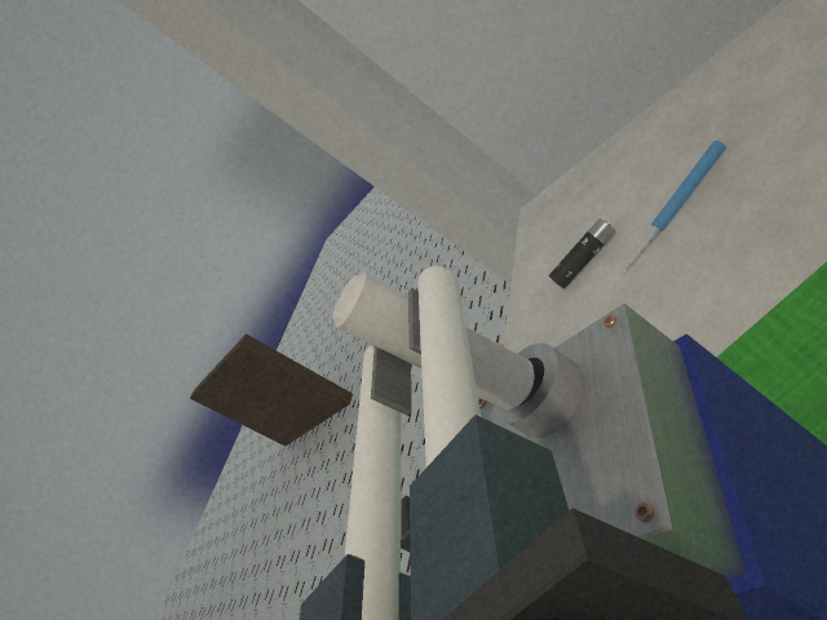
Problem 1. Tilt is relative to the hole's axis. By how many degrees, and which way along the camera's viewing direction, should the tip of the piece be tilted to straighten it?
3° away from the camera
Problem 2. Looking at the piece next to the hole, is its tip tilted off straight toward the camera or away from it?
Its tip is tilted off toward the camera.
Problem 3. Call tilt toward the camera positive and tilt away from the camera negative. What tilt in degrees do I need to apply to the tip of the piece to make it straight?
-3°
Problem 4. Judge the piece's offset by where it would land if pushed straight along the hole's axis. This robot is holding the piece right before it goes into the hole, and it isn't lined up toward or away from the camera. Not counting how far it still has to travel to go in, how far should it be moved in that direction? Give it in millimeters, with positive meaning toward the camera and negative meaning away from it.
-3.4 mm
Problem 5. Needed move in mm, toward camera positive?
-3.4 mm
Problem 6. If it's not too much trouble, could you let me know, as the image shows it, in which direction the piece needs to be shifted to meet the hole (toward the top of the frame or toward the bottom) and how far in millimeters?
Toward the top of the frame, 2.1 mm
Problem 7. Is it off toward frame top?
No
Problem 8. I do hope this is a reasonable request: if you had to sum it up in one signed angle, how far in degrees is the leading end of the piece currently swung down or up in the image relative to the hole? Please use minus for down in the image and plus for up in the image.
+5°
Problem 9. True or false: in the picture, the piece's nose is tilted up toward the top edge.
True
